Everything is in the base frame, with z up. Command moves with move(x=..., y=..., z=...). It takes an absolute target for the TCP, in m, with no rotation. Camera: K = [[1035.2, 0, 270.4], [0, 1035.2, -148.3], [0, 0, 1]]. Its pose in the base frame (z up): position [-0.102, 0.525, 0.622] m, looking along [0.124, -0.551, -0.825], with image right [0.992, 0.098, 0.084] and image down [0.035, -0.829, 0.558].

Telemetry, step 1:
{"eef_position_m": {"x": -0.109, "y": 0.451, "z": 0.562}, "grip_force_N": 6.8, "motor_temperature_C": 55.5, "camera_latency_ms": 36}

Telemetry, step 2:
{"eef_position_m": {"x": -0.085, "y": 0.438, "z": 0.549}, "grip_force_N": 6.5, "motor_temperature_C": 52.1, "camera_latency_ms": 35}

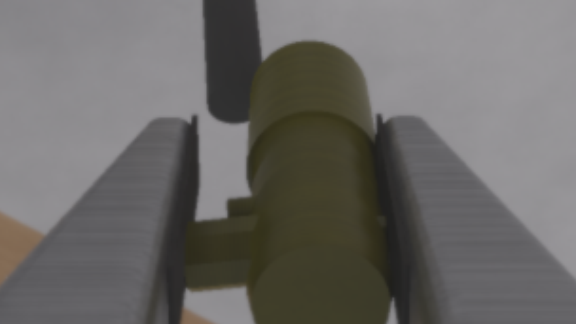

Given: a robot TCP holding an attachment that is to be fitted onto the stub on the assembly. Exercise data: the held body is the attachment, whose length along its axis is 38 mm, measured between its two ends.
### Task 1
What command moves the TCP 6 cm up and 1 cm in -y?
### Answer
move(x=-0.085, y=0.428, z=0.609)

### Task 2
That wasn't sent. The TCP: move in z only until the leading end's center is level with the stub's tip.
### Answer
move(x=-0.085, y=0.438, z=0.546)

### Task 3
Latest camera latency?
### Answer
35 ms
